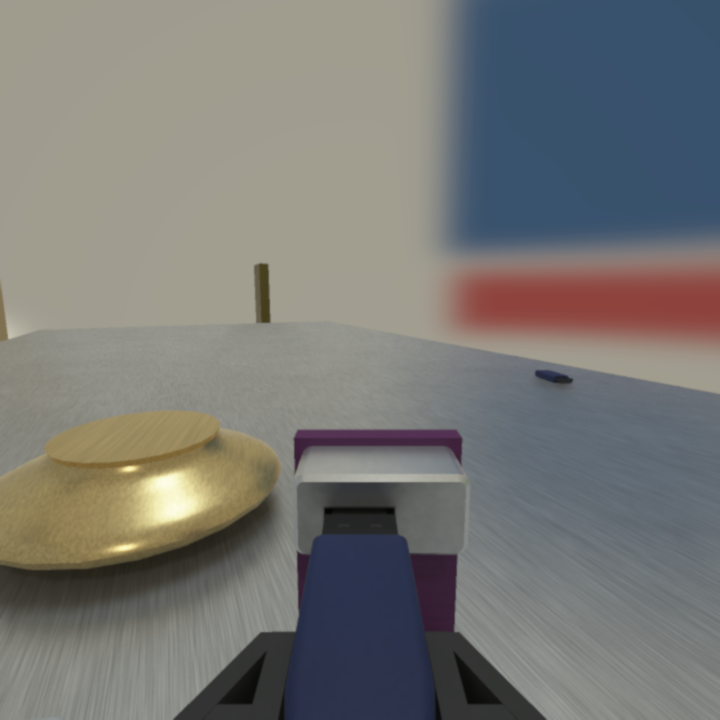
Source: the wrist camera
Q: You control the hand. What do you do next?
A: It's lined up and straight, so guide it straight in.
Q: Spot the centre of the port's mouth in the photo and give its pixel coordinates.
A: (359, 518)
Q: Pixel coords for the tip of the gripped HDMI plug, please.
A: (360, 524)
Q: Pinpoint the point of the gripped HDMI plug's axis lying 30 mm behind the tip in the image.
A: (360, 651)
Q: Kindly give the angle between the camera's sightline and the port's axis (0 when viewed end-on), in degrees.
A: 30 degrees
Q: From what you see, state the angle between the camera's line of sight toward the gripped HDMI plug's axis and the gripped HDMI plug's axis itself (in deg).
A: 31 degrees
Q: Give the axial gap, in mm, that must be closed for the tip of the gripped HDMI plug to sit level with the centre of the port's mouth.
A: 2 mm
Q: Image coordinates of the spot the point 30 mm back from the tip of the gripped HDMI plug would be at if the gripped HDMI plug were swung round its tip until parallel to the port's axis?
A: (360, 651)
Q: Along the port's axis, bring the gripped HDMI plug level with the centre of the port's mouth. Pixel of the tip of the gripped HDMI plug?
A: (360, 519)
